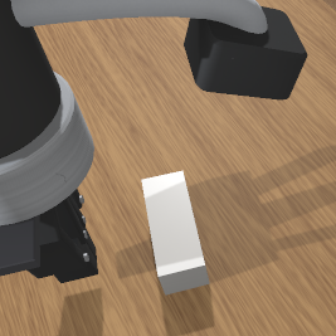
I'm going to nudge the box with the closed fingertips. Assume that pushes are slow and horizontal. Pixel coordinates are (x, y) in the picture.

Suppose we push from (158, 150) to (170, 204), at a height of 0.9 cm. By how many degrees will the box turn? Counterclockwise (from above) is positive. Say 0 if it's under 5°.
0
